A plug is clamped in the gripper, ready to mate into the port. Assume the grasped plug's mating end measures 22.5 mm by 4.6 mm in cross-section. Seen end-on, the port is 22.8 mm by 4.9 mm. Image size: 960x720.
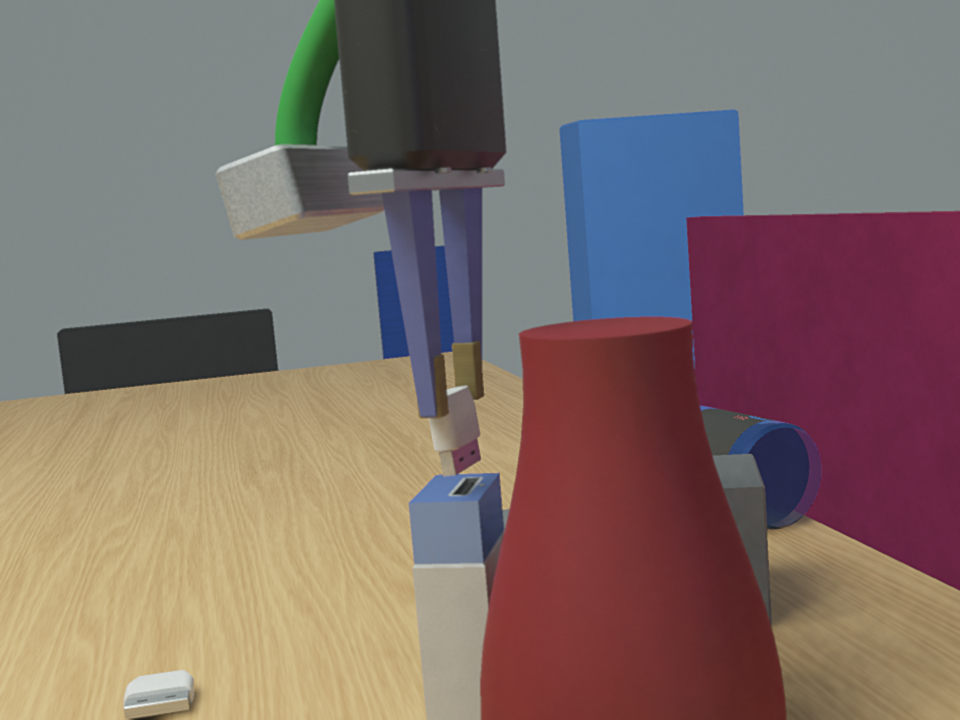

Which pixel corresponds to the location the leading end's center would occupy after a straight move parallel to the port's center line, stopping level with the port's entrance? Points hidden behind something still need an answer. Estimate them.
(464, 490)
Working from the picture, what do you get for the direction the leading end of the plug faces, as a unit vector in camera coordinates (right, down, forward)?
[0.18, 0.98, 0.08]
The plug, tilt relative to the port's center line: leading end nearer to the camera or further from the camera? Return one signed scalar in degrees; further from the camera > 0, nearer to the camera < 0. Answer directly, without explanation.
-3
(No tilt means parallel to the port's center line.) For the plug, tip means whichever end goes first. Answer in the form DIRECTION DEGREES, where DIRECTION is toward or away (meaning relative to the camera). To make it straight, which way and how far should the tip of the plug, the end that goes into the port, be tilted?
away 3
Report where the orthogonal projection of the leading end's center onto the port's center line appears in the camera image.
(464, 464)
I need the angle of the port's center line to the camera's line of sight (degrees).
76 degrees
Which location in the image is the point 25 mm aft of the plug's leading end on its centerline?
(448, 392)
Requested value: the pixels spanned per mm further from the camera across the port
0.7
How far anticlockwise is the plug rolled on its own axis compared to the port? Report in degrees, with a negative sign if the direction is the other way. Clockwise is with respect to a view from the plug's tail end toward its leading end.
-10
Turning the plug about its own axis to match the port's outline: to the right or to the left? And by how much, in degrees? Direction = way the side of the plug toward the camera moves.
right, 10 degrees
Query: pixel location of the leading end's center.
(462, 468)
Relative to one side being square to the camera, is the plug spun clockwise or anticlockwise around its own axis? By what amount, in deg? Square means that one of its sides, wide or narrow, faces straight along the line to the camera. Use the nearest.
clockwise, 24 degrees
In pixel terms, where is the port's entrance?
(466, 486)
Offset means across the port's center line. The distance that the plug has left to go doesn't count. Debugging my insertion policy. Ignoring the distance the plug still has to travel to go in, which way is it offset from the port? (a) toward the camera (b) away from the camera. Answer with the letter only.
a
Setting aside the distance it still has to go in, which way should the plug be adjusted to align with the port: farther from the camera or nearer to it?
Farther
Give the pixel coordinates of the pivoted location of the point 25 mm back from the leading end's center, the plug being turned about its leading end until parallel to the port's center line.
(456, 392)
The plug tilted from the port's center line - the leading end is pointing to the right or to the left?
right
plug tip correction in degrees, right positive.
-6
